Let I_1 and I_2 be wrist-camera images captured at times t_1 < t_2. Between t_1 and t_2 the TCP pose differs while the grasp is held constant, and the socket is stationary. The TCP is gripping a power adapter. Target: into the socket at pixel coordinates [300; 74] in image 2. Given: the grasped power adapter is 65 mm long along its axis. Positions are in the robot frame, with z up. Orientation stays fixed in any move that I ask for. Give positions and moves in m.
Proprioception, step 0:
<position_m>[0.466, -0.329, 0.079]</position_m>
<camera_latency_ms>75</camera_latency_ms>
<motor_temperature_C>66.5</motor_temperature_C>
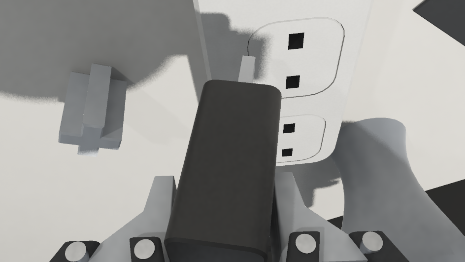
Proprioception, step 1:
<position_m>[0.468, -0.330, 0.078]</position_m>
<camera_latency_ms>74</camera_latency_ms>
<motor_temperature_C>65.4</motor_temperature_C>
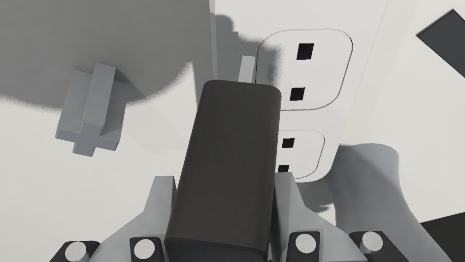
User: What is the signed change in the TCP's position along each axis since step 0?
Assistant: [0.002, -0.001, -0.001]
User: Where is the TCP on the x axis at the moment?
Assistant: 0.468 m
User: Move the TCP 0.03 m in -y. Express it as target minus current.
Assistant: [0.000, -0.030, 0.000]
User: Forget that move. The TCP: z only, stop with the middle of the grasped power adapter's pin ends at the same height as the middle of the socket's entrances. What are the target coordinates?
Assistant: [0.468, -0.330, 0.066]
